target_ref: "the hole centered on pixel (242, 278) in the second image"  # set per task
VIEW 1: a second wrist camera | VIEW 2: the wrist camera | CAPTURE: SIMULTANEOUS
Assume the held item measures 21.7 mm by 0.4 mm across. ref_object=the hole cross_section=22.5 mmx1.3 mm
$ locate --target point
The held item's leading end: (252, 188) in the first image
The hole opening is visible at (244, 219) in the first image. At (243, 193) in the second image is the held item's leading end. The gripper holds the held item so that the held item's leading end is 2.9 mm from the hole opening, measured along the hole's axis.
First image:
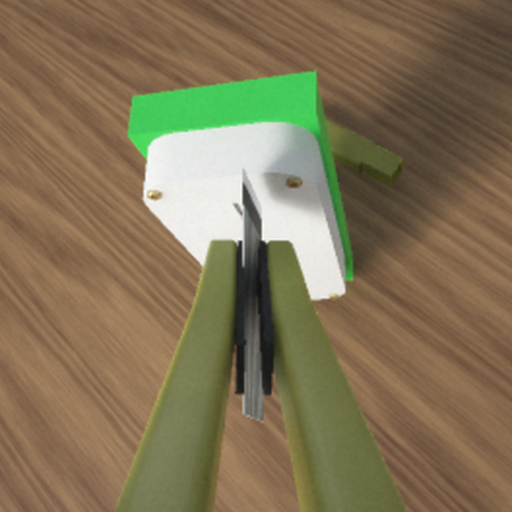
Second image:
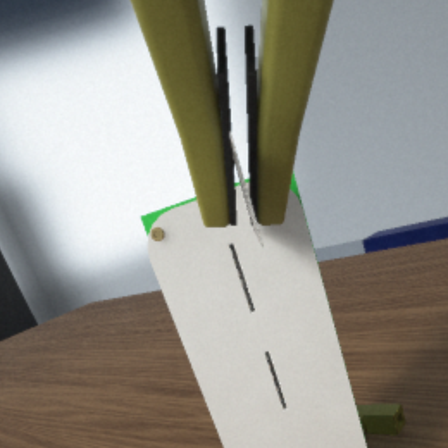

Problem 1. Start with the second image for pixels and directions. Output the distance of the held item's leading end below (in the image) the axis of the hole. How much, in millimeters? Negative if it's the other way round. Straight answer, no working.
-26
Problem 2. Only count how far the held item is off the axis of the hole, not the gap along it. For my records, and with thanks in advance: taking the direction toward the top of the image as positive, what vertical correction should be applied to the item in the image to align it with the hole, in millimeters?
-26 mm
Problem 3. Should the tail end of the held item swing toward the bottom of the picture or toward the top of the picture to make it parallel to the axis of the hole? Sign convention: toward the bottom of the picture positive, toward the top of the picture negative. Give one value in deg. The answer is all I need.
1
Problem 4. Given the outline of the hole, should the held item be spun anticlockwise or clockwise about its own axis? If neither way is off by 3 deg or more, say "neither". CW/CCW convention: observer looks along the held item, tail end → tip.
neither
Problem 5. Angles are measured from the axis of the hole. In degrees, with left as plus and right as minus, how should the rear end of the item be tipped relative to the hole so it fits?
+2°
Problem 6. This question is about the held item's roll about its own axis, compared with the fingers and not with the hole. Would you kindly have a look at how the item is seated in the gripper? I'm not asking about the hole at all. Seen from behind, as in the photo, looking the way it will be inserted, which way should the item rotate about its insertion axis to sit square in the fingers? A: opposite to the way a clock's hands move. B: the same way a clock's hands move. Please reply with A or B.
B
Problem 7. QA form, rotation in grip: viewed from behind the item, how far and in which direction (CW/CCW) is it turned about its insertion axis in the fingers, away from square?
14° CCW
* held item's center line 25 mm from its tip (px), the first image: (253, 279)
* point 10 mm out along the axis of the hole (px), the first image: (243, 249)
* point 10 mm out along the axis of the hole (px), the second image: (241, 284)
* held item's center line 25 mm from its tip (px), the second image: (244, 193)
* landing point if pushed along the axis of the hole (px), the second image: (243, 193)
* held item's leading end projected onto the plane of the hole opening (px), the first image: (252, 178)
